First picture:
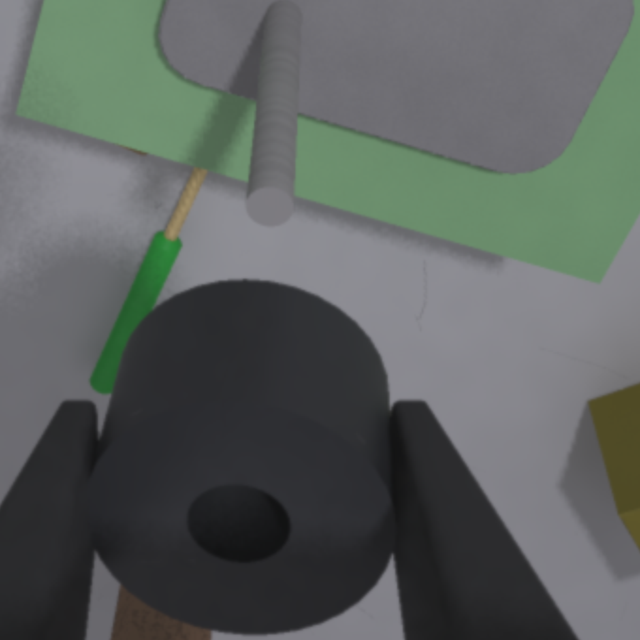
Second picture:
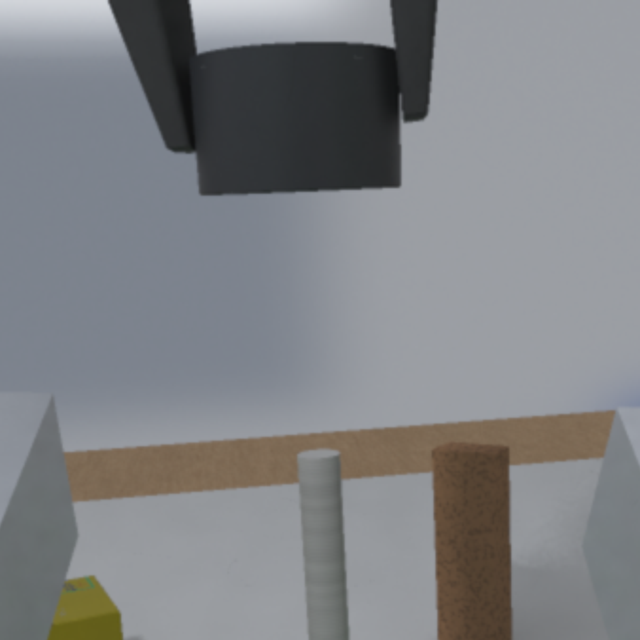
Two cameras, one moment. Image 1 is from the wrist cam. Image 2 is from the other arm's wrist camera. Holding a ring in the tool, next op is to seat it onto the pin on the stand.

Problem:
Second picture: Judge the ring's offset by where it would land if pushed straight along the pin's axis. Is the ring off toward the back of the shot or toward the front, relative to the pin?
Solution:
Toward the front

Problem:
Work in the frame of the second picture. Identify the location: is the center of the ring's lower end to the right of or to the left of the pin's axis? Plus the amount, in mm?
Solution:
left, 0.5 mm

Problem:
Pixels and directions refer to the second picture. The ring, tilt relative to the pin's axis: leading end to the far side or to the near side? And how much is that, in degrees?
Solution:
far side, 3°

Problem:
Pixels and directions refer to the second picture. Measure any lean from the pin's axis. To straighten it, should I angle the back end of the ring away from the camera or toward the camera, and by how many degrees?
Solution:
Away from the camera, 3 degrees

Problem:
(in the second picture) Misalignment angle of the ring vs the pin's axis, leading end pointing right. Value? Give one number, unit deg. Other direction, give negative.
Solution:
0
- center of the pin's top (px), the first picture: (269, 207)
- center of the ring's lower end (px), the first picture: (252, 389)
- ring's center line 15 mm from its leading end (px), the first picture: (241, 492)
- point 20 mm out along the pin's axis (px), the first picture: (263, 297)
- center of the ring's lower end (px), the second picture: (300, 191)
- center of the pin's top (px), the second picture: (318, 453)
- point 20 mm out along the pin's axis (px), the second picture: (311, 332)
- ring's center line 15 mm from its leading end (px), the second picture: (295, 86)
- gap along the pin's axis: 41.8 mm
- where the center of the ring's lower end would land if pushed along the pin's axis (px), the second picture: (316, 460)
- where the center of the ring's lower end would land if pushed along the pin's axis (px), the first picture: (269, 176)

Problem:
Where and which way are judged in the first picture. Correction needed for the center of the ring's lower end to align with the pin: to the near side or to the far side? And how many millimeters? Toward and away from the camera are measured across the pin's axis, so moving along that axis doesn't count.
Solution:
far side, 5.3 mm

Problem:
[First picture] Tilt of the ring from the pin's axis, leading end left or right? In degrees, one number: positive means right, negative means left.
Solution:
1
